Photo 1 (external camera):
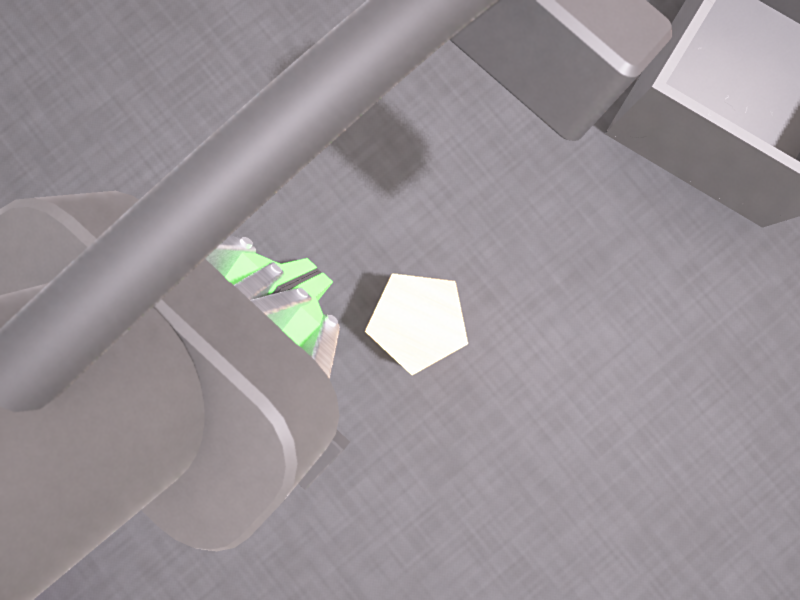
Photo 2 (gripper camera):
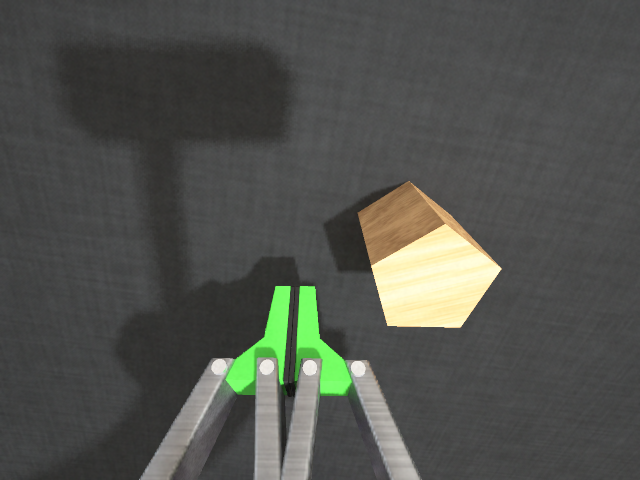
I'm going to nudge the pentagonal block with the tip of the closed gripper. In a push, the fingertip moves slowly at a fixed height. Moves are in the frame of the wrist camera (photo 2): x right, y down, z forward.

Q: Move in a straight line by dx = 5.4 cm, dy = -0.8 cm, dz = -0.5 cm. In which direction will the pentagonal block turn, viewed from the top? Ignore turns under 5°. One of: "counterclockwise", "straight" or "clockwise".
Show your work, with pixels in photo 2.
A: The push goes from (296, 298) to (434, 279).
In photo 2, it goes mostly right.
The center of mass is at (414, 251). Projected to the push's height, it's at (416, 255).
The push's line passes below the center of mass.
Pushing right, below the center of mass, turns it counterclockwise.
Answer: counterclockwise

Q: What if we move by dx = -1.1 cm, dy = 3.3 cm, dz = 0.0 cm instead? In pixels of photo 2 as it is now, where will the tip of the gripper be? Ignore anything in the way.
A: (269, 381)

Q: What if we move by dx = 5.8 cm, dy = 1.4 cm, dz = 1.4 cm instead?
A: (427, 323)
